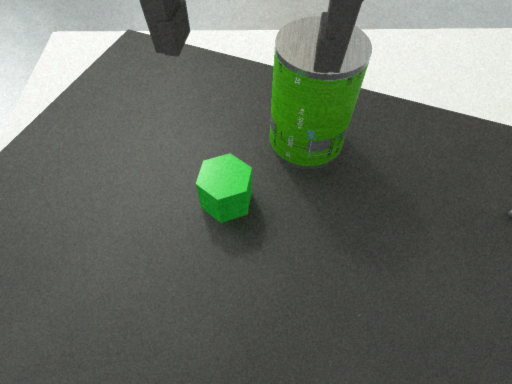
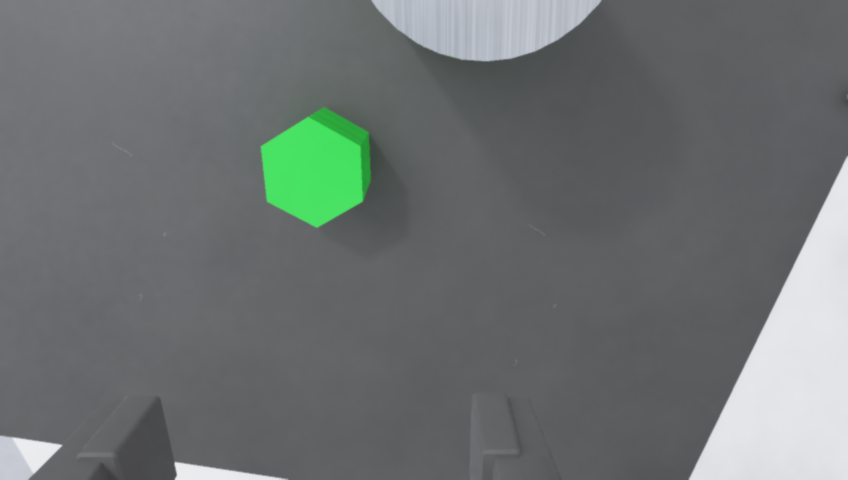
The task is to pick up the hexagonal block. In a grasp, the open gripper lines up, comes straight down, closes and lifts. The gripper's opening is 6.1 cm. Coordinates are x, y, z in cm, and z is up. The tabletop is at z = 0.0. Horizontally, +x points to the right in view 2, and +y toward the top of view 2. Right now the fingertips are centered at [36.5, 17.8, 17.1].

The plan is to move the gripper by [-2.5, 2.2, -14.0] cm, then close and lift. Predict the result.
It's held firmly, and lifts cleanly.

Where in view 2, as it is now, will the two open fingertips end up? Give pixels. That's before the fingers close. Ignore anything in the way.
[248, 173] and [387, 172]
